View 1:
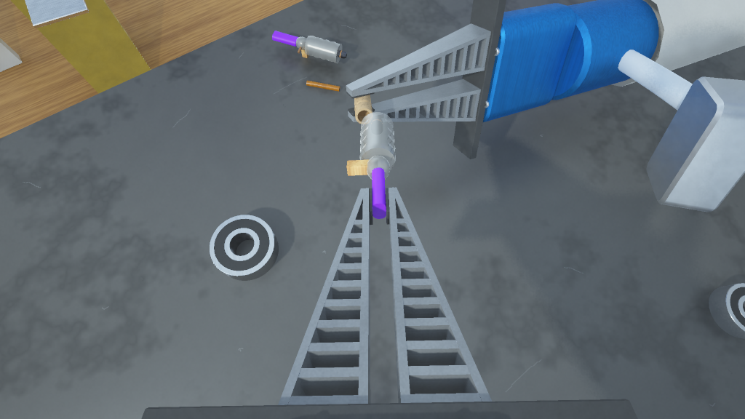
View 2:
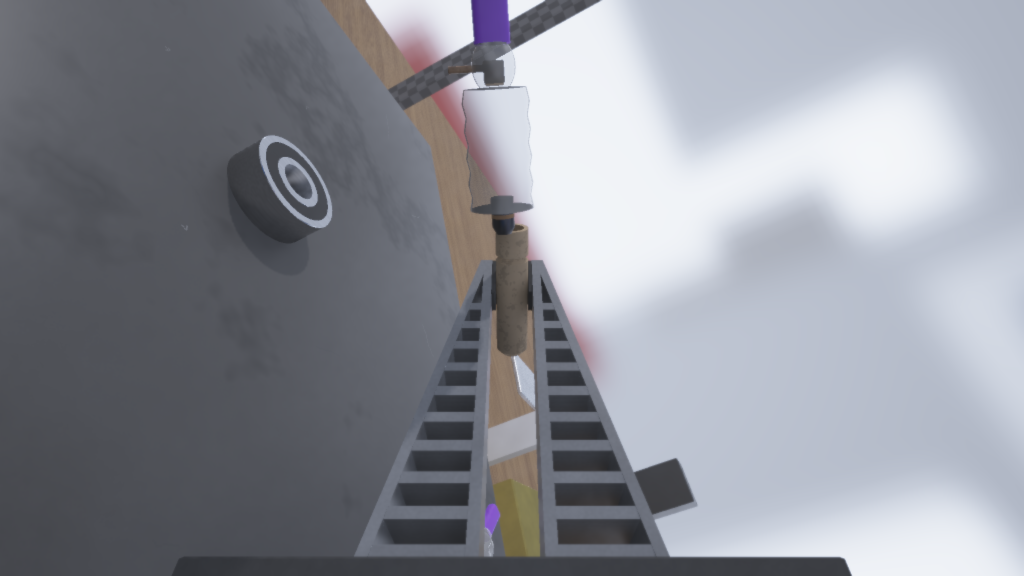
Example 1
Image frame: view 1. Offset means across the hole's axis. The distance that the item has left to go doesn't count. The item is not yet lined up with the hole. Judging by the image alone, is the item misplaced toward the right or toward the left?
Toward the right
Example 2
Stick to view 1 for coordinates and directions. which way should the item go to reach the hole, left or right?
left
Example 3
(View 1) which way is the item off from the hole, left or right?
right
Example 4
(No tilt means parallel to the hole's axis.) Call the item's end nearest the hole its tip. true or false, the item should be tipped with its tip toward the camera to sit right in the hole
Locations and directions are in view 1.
false
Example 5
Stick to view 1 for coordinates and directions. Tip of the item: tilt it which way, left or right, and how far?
4° to the left
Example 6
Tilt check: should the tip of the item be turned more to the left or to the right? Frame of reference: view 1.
left
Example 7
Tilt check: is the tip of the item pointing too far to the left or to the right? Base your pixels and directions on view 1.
right
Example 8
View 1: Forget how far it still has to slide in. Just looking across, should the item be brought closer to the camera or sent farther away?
closer
